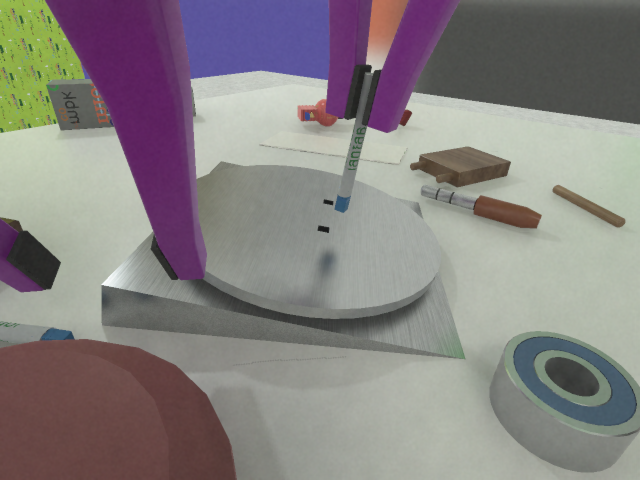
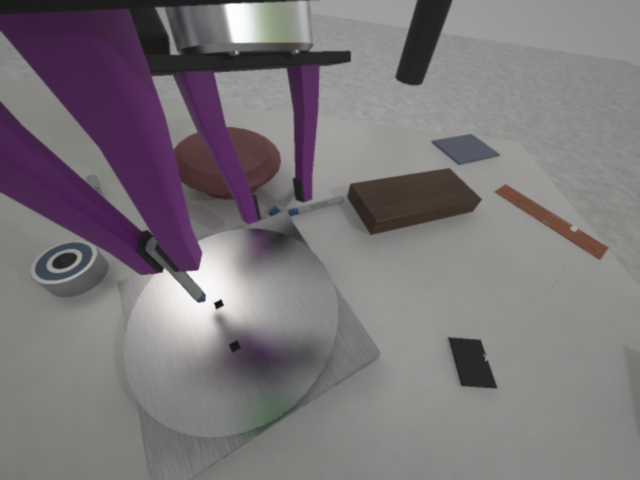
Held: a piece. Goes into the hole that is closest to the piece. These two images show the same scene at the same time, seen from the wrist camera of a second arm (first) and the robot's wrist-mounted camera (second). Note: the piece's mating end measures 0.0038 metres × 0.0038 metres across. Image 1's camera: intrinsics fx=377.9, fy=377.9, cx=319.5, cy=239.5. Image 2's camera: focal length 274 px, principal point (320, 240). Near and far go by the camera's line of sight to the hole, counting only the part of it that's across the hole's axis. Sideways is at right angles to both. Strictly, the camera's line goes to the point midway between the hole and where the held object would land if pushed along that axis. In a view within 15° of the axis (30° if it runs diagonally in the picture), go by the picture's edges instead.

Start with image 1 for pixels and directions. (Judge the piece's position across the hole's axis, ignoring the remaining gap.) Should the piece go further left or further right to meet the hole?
left
